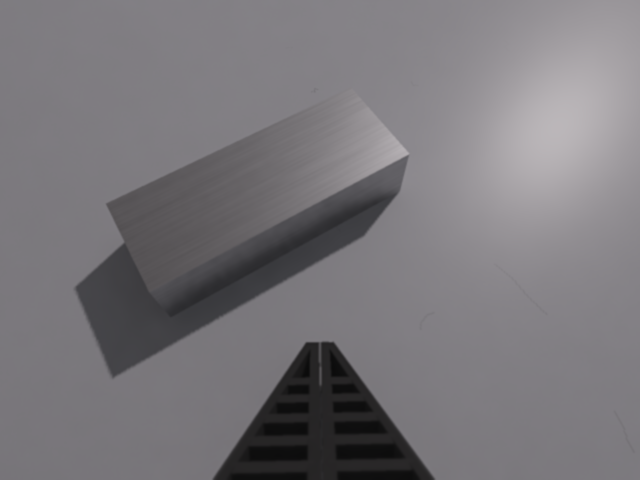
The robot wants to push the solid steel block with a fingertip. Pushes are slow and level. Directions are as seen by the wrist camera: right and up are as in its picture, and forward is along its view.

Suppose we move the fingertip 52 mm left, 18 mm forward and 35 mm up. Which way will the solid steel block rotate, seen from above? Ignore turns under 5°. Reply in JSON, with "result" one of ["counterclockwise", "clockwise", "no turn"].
{"result": "clockwise"}
